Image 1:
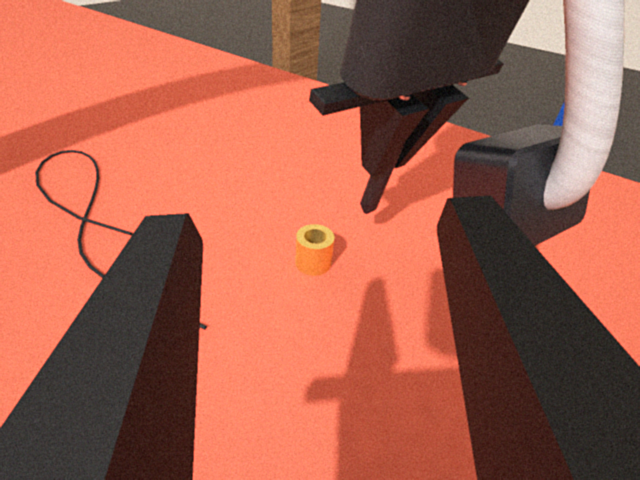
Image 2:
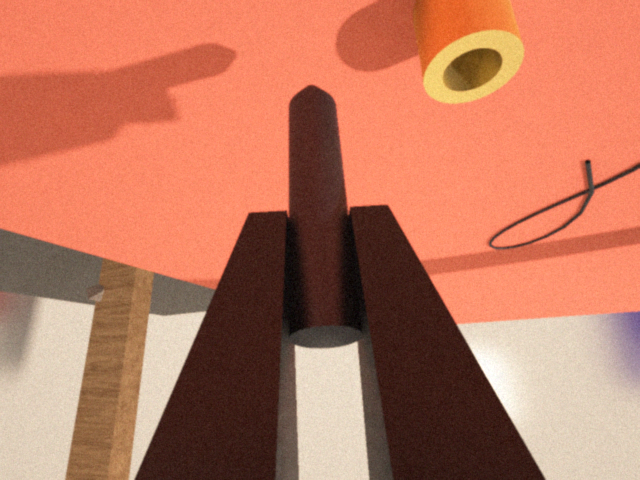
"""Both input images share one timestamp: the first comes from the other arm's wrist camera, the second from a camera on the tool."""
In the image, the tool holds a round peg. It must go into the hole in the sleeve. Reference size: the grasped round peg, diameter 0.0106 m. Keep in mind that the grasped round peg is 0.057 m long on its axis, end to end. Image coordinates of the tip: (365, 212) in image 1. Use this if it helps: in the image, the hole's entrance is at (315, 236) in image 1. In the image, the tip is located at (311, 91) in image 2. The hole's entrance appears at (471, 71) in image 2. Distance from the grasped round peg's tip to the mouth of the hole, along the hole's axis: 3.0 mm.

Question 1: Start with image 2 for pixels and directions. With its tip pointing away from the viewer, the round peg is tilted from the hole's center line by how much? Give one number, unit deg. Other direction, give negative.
12
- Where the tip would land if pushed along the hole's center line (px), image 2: (311, 81)
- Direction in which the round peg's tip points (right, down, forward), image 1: [-0.17, 0.60, 0.78]
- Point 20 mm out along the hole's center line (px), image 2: (488, 145)
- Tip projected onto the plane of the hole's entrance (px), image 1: (365, 215)
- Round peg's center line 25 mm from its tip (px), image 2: (316, 172)
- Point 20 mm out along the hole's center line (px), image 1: (317, 207)
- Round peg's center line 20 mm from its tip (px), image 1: (375, 188)
